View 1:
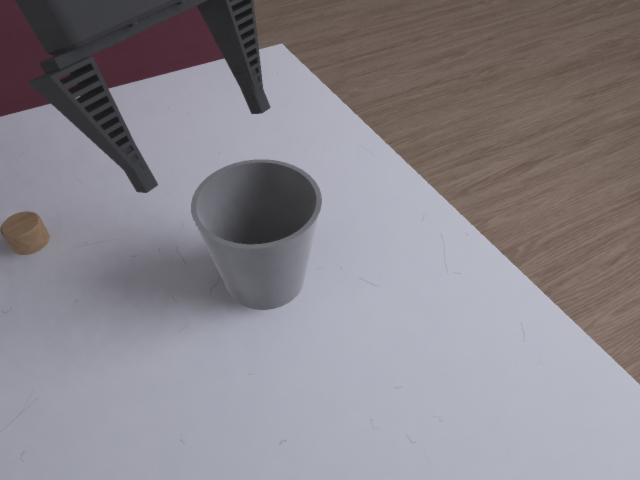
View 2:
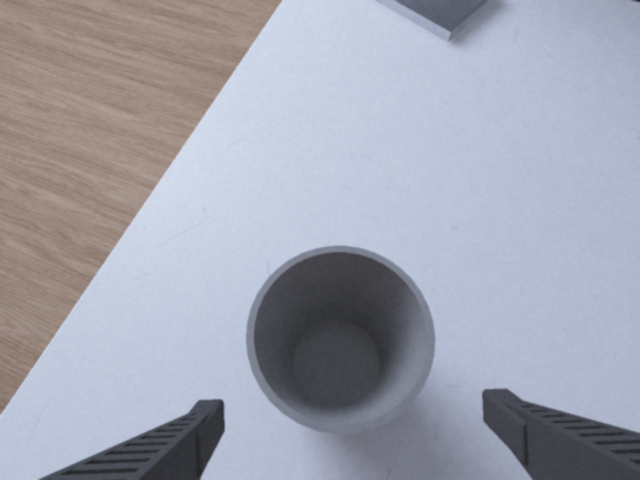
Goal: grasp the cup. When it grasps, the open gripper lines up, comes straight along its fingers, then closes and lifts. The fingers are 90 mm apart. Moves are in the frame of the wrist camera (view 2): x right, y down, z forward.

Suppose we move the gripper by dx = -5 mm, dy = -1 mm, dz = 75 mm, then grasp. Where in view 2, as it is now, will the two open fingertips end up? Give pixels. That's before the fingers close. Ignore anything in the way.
(248, 355) and (418, 349)

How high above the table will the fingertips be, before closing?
41 mm

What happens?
It's held firmly, and lifts cleanly.
